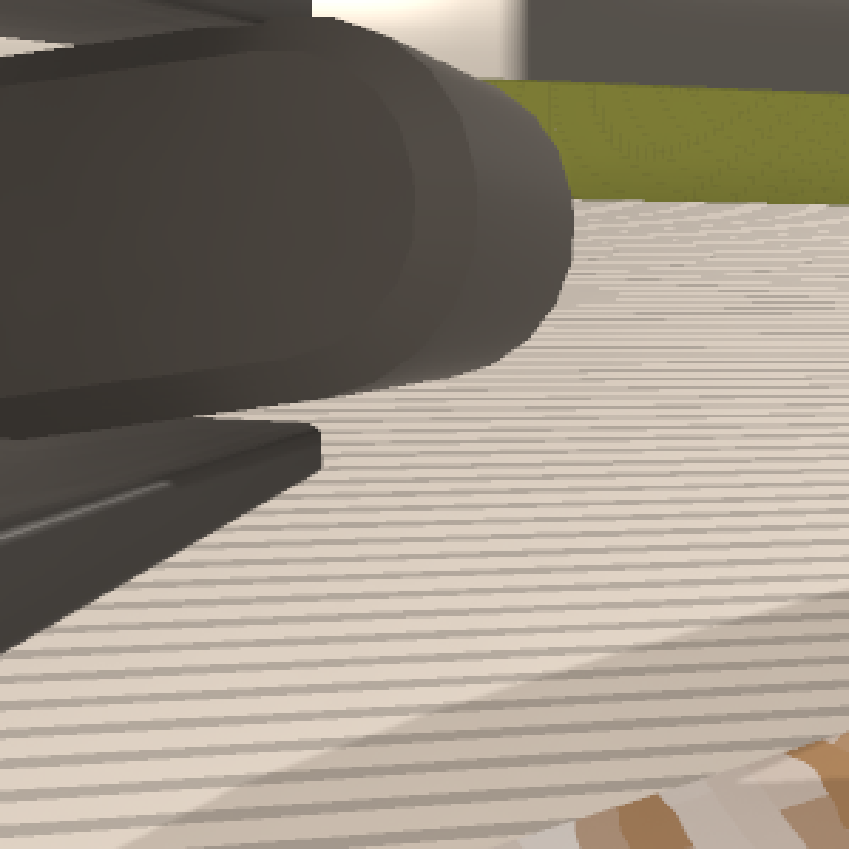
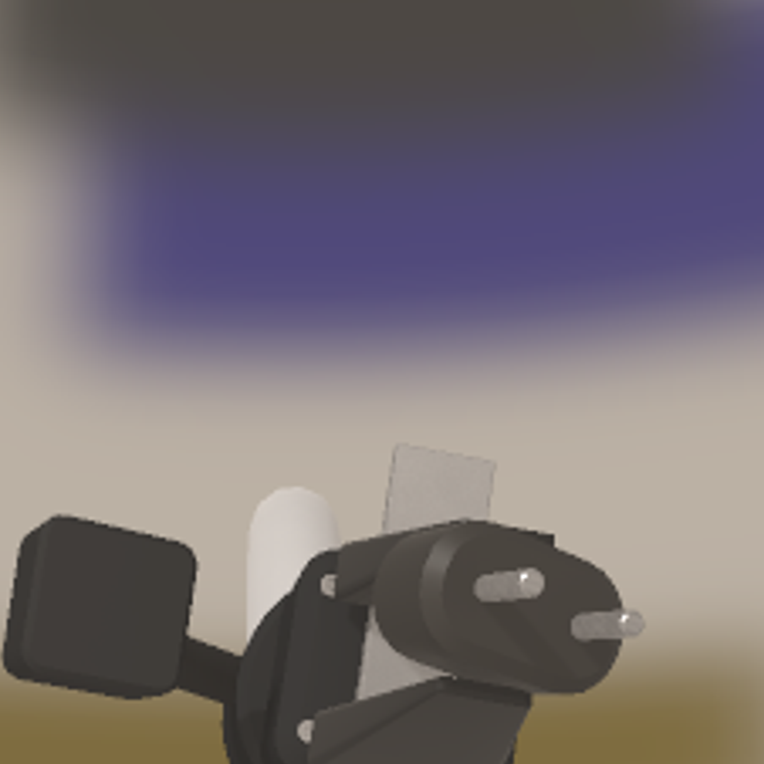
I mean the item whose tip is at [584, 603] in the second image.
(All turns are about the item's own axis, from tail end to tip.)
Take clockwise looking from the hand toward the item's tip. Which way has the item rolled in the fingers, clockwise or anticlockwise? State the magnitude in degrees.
7° anticlockwise

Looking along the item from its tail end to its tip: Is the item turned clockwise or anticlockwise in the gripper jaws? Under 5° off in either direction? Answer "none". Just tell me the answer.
anticlockwise

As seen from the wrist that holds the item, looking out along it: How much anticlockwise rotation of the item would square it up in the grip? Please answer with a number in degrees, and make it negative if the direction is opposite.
-7
